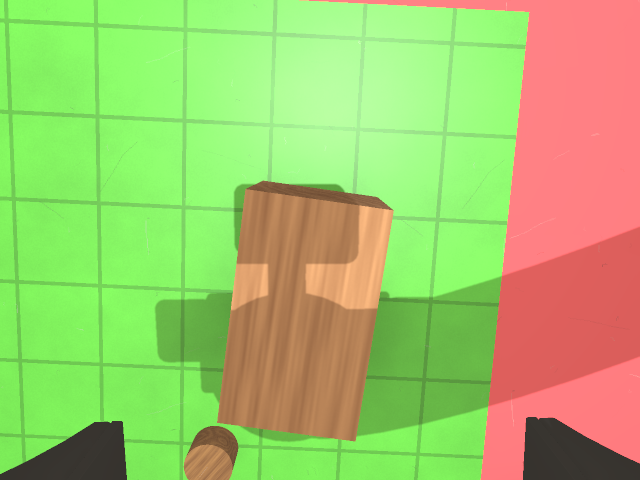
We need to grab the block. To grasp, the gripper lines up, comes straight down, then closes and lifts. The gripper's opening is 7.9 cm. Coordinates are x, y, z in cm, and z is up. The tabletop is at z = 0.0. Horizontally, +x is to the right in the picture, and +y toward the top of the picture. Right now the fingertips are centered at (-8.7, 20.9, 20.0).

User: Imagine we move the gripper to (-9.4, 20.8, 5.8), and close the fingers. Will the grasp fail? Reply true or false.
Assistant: false
